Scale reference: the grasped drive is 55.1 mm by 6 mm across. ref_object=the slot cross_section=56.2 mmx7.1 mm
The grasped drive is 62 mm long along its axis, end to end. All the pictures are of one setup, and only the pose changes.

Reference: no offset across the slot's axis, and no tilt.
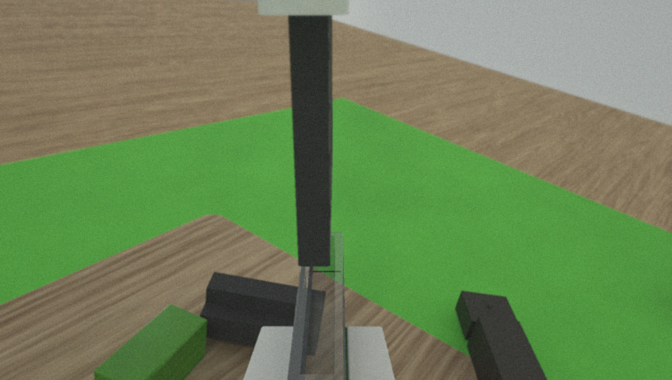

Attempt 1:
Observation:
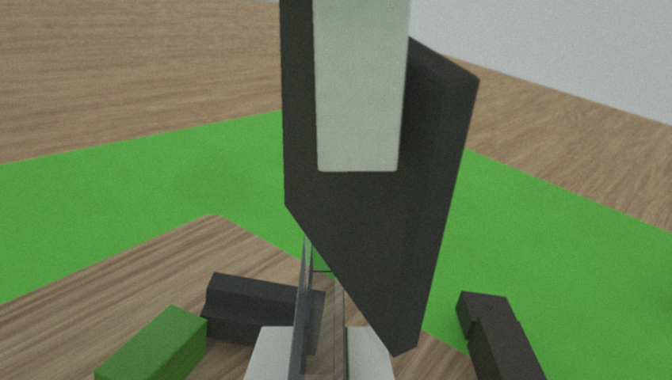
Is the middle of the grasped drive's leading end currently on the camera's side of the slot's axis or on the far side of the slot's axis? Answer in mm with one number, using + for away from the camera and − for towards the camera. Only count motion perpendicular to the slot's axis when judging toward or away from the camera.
-3
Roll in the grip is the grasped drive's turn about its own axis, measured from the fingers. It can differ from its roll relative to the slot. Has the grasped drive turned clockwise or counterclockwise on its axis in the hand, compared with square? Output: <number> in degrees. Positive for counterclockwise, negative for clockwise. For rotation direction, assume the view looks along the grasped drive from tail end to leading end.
29
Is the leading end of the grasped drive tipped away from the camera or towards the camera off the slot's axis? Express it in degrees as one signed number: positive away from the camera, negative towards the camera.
12

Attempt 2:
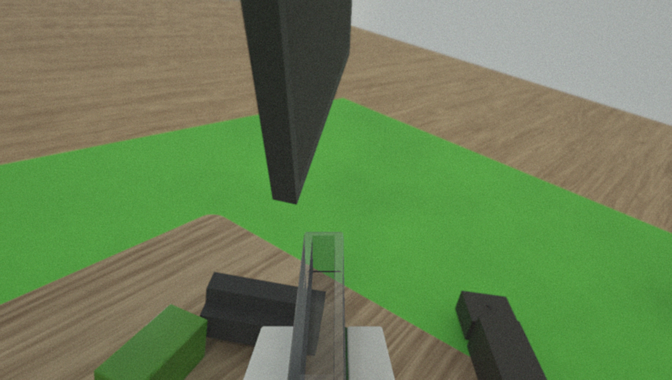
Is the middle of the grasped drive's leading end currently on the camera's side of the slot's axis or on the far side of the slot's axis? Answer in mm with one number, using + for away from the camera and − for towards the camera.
23
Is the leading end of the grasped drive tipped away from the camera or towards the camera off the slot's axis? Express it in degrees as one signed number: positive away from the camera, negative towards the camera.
30

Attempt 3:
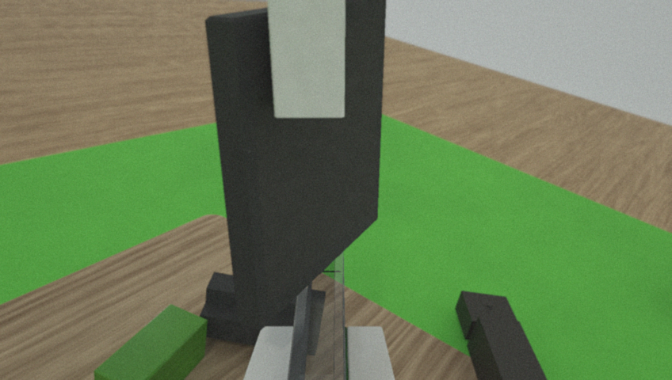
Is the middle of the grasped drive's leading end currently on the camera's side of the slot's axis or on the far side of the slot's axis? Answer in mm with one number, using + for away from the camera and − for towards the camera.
0
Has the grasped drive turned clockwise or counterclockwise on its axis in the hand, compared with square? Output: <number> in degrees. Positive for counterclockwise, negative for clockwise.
-30
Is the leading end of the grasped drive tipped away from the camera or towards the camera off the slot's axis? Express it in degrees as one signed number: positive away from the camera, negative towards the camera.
0

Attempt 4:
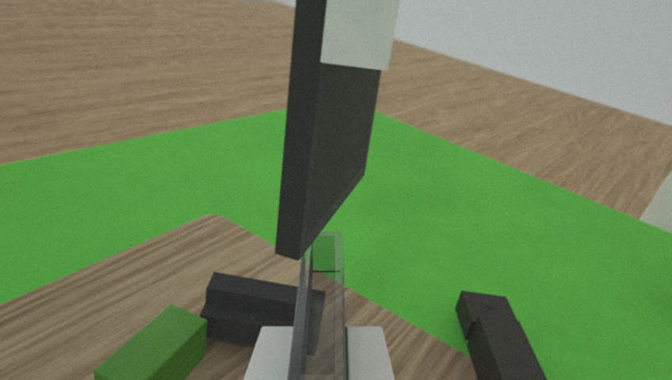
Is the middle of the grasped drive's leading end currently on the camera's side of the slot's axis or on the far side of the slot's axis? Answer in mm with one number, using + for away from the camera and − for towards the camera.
15
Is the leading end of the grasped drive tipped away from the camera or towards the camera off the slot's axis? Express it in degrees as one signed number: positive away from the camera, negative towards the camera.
0

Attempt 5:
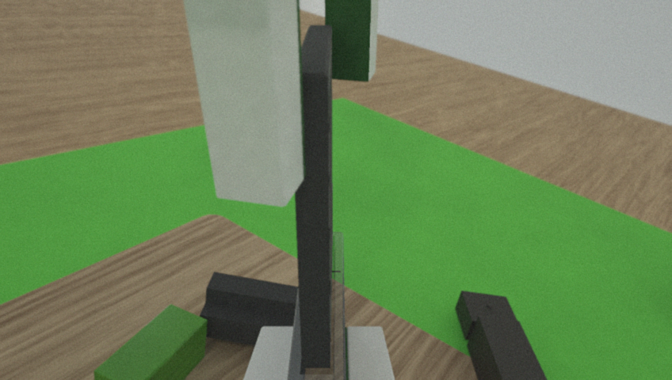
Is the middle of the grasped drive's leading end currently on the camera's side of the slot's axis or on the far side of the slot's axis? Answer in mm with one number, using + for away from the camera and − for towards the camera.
0
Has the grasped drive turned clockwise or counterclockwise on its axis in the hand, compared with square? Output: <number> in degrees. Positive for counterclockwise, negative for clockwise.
14
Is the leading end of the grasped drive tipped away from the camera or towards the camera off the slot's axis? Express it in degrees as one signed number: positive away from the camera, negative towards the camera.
0

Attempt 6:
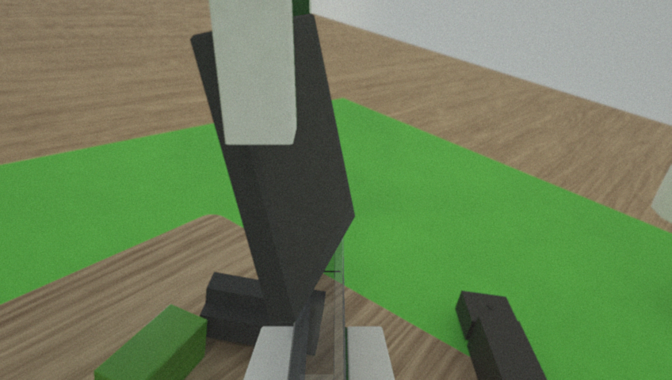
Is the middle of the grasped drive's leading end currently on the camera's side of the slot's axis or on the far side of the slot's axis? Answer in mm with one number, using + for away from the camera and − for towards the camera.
7
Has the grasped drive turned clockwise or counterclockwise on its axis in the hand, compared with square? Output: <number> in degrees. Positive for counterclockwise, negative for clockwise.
-15
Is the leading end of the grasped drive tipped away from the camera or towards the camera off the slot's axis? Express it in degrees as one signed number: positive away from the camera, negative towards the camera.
-7

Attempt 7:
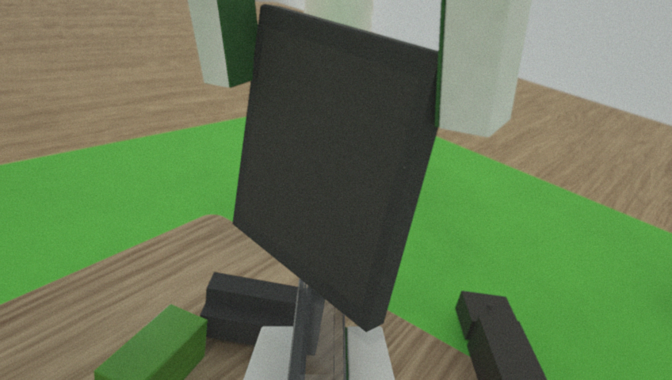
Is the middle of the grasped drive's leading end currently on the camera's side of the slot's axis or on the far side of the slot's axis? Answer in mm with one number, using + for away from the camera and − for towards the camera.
4
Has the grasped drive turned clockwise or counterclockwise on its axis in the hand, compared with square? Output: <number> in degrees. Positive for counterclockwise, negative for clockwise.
-10
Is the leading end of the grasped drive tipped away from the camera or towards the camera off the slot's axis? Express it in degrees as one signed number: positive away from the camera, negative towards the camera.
-3
